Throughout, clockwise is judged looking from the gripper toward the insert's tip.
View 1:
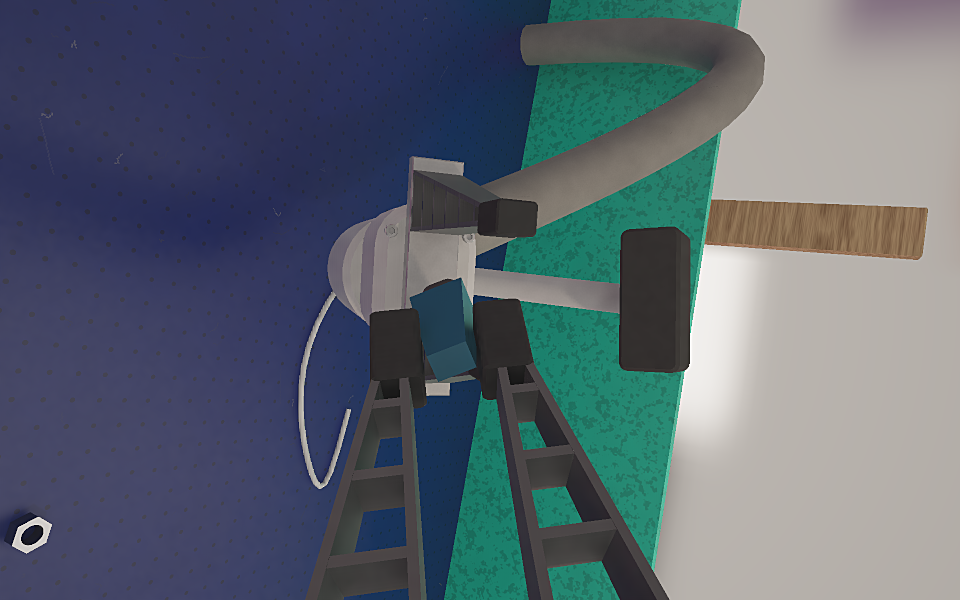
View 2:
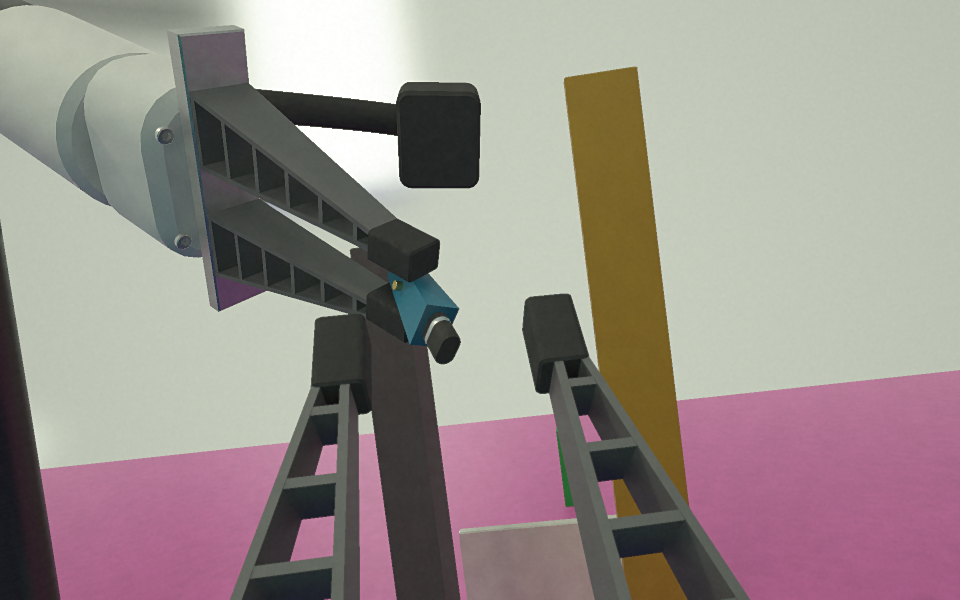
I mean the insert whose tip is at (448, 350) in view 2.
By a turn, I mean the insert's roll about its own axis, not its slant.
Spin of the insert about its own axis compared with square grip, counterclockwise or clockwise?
Counterclockwise

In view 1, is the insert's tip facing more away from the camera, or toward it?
Away

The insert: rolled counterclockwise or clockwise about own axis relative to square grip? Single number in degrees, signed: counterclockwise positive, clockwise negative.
17
